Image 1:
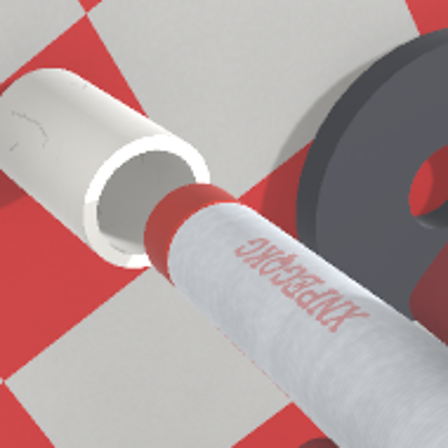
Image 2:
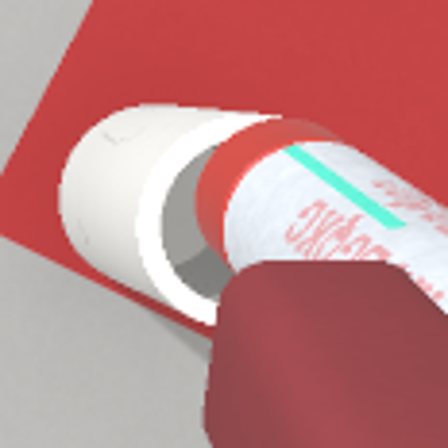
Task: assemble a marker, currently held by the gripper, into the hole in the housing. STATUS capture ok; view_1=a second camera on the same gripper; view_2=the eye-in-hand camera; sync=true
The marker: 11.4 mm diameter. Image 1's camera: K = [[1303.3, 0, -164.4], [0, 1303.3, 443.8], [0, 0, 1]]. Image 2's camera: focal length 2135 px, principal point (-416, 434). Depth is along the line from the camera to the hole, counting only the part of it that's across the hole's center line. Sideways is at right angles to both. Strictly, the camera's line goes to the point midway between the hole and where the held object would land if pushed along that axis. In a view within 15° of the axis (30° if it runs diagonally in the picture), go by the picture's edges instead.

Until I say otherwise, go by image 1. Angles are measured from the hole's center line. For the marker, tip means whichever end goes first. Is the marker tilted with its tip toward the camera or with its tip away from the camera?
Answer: It's tilted 9° with its tip away from the camera.

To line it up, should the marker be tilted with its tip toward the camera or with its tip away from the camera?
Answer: Tilt it 9° with its tip toward the camera.

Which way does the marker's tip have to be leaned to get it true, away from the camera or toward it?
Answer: Toward

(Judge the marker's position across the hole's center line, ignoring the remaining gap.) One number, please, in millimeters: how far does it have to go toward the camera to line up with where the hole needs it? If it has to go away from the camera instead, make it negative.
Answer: +2.5 mm

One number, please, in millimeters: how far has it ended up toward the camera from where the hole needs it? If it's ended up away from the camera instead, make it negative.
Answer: -2.5 mm
